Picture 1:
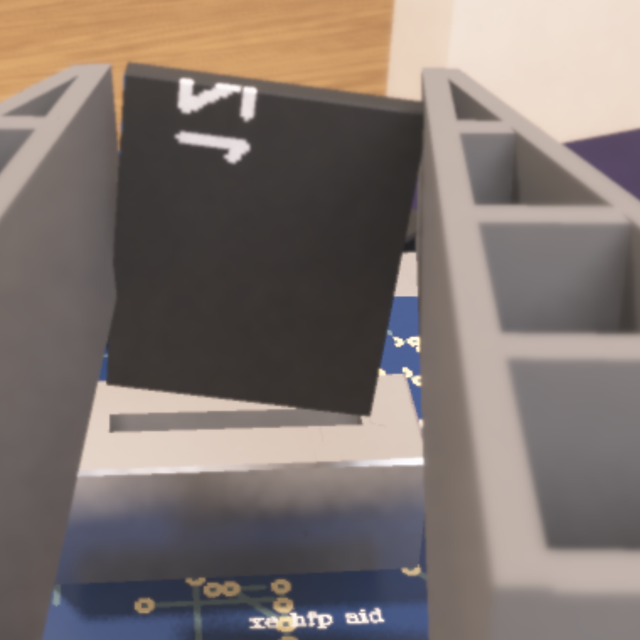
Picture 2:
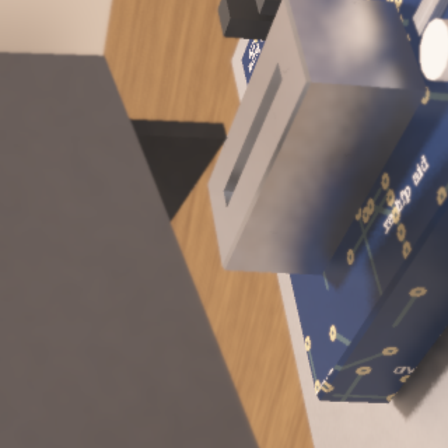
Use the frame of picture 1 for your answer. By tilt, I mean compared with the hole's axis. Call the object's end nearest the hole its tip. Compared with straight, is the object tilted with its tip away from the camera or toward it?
It's tilted with its tip away from the camera.

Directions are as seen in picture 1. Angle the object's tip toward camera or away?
toward

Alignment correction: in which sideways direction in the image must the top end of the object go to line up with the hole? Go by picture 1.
Left

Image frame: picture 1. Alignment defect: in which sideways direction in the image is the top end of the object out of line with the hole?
Right

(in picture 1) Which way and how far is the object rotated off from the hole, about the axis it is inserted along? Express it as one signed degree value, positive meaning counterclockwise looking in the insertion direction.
-9°

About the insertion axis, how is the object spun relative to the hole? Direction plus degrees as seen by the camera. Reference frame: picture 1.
CW 9°

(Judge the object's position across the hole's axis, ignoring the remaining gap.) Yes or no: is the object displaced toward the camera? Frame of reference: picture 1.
Yes

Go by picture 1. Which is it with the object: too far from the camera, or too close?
Too close to the camera, 7 mm.
